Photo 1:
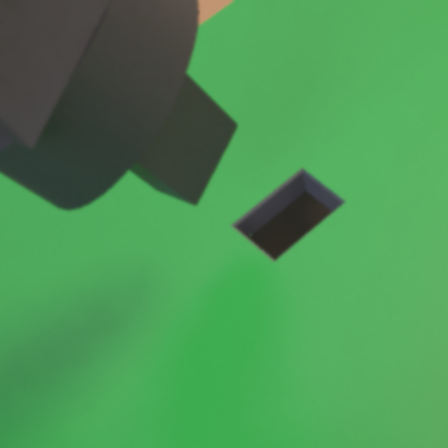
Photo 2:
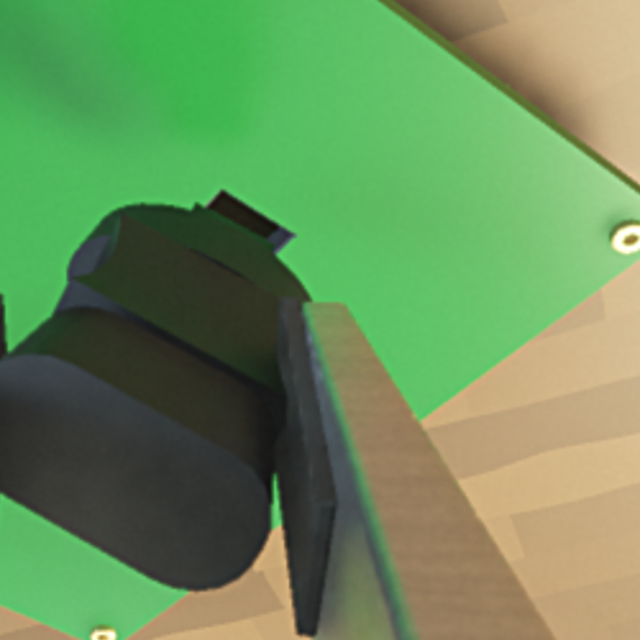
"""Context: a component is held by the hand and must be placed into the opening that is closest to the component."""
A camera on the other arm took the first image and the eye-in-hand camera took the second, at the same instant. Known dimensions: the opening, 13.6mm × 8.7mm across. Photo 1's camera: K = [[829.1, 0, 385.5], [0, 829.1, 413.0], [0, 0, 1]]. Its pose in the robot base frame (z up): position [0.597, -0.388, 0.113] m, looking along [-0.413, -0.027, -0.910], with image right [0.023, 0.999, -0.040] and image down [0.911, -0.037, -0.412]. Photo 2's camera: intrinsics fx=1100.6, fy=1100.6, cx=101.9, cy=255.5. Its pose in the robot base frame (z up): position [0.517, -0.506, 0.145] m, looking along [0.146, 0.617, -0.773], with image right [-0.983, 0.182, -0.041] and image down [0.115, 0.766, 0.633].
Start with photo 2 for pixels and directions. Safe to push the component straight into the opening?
Not yet. Swing the component's tail end 10° right and 21° away from the camera, pivoting on its leading end. Twist it 13° clockwise, as seen from its tail end. Shift the component 2.3 mm right and 9.4 mm away from the camera. Then guide it straight in.
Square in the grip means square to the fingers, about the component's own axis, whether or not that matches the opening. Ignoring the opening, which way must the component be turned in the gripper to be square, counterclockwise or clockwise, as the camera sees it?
It must be turned counterclockwise in the gripper.
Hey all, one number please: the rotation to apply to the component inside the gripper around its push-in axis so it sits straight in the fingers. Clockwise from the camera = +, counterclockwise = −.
-25°
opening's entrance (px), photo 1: [288, 213]
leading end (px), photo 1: [199, 159]
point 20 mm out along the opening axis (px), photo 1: [264, 111]
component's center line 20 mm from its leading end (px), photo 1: [90, 67]
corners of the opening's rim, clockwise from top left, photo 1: [234, 225], [302, 170], [342, 201], [274, 259]
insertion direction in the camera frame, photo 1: [0.04, 0.41, 0.91]
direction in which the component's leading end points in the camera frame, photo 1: [0.39, 0.23, 0.89]
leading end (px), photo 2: [224, 243]
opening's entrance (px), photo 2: [239, 232]
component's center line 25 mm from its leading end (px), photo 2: [190, 314]
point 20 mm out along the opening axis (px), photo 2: [247, 323]
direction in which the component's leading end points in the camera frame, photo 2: [0.25, -0.33, 0.91]
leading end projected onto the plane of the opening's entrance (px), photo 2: [219, 182]
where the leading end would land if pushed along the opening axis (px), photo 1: [223, 226]
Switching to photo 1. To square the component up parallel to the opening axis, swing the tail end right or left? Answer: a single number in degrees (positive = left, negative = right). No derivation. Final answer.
-22
